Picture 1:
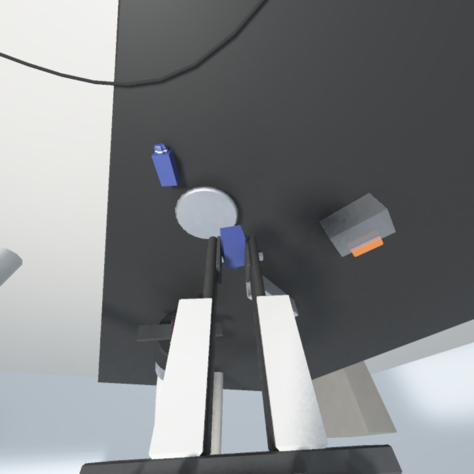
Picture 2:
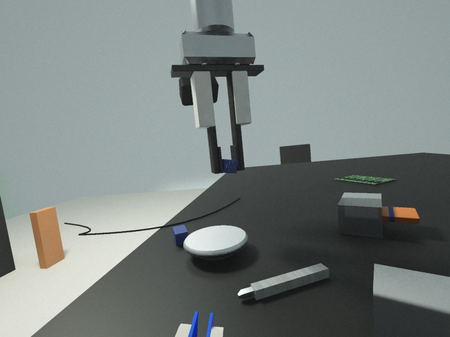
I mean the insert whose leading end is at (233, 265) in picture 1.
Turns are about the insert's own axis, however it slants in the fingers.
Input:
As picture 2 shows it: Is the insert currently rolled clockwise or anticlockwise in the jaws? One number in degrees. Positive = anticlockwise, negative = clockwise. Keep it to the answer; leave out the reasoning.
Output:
-11
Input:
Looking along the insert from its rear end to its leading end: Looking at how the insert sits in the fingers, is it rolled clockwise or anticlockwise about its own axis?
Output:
anticlockwise
